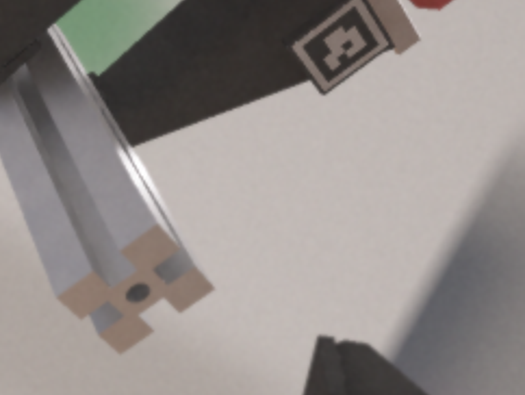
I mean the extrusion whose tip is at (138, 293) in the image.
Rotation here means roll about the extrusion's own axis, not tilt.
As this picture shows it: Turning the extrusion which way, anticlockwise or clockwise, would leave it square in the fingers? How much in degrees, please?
5° anticlockwise

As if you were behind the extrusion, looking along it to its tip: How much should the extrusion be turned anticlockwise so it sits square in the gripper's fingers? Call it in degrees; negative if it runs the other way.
-5
